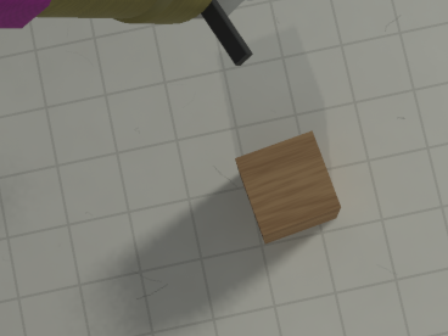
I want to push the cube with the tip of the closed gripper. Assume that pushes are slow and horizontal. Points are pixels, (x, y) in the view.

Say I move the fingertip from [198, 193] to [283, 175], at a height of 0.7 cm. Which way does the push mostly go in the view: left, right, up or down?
right

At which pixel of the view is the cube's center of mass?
[287, 189]

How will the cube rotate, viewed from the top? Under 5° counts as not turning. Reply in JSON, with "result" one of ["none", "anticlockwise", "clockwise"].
{"result": "clockwise"}
